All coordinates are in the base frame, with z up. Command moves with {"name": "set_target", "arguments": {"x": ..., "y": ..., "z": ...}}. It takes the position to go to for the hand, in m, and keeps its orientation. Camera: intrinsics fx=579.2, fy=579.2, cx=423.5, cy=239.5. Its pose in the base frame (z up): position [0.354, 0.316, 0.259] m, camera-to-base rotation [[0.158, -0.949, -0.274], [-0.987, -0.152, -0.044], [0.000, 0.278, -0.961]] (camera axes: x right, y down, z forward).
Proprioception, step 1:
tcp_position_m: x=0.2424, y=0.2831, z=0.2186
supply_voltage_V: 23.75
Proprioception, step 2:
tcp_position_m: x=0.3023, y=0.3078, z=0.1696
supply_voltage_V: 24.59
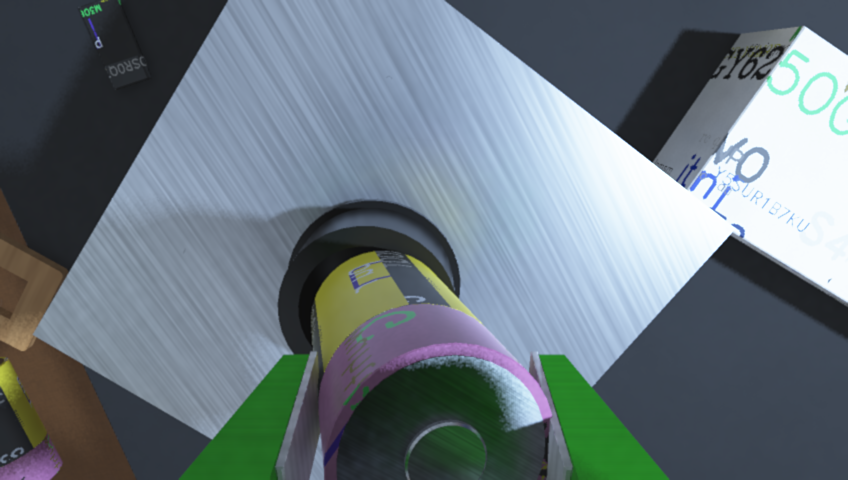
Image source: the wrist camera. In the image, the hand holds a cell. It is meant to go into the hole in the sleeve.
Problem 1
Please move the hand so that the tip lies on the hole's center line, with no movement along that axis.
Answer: {"name": "set_target", "arguments": {"x": 0.3016, "y": 0.3114, "z": 0.1696}}
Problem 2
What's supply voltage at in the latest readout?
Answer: 24.59 V
